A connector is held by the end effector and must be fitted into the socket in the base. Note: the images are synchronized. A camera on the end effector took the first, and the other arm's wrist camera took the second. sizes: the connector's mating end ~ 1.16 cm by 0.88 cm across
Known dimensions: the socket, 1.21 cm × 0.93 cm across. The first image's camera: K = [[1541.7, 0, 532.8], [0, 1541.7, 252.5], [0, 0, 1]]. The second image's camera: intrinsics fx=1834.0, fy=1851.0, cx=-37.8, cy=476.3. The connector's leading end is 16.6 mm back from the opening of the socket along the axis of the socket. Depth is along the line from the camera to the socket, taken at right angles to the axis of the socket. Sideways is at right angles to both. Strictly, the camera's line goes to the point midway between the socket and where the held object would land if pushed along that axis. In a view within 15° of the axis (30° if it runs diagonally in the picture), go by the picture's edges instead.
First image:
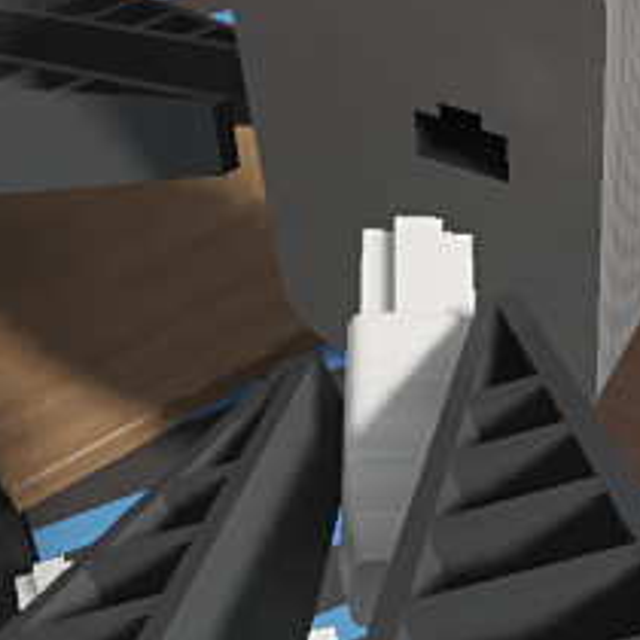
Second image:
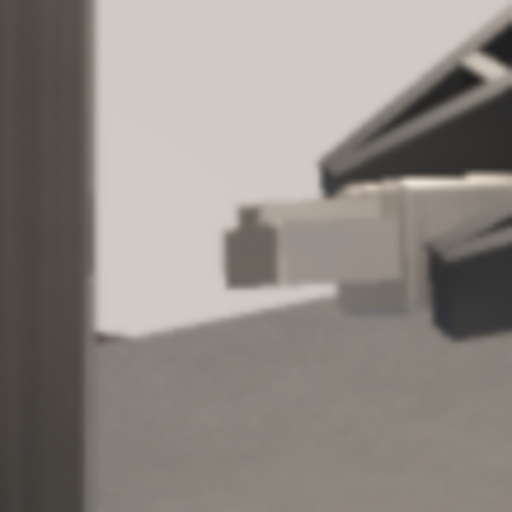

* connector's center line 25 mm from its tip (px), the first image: [417, 432]
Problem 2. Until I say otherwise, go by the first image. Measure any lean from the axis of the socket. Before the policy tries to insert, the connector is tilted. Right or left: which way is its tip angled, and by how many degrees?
Left, 25 degrees
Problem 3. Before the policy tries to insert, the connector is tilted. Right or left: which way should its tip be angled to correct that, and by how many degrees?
Right, 25 degrees
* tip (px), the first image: [415, 251]
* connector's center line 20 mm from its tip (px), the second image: [407, 248]
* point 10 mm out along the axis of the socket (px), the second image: [189, 246]
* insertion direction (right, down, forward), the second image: [-1.00, -0.01, 0.09]
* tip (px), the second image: [250, 256]
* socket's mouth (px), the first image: [461, 146]
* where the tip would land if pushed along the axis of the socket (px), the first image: [481, 160]
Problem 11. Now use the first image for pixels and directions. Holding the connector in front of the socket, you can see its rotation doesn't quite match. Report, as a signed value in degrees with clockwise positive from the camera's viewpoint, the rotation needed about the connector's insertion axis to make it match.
-8 degrees
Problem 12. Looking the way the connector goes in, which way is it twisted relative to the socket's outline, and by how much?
Clockwise, 8°
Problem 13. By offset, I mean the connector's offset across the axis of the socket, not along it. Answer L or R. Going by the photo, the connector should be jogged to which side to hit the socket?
L
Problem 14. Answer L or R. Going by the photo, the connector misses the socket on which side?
R
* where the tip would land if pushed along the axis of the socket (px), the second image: [93, 257]
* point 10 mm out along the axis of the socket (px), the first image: [421, 199]
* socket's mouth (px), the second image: [93, 247]
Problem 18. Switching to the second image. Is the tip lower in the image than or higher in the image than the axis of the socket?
lower
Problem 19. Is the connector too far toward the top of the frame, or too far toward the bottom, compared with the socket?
Too far toward the bottom
